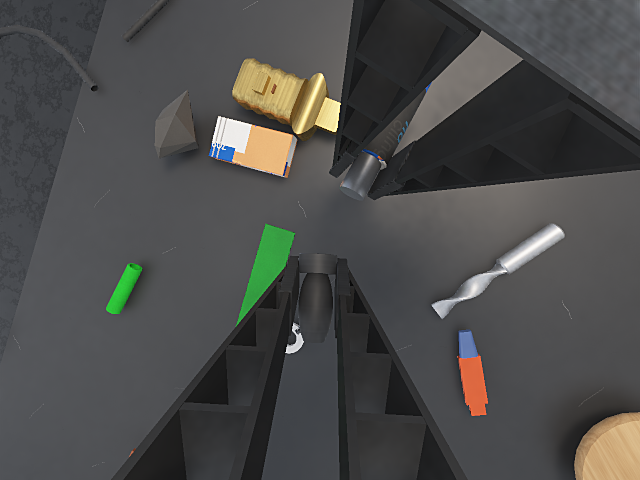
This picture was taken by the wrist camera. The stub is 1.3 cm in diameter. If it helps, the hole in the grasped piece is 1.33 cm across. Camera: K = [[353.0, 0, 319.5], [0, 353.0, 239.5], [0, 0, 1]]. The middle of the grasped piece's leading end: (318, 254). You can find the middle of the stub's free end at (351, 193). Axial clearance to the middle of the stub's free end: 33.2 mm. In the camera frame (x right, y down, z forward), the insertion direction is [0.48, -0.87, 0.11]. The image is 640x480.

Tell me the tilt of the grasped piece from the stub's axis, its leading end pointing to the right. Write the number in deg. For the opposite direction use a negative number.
-25

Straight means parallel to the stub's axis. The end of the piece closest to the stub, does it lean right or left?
It leans left.

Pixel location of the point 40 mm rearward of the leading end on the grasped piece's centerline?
(313, 341)

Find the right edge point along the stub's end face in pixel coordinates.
(363, 199)

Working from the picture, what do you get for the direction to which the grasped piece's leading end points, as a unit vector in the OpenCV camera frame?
[0.05, -0.99, 0.12]

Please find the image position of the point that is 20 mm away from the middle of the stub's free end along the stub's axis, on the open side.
(331, 229)

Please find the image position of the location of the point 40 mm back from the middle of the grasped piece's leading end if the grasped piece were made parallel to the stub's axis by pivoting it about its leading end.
(277, 330)

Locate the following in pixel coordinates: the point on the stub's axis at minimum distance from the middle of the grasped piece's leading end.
(318, 254)
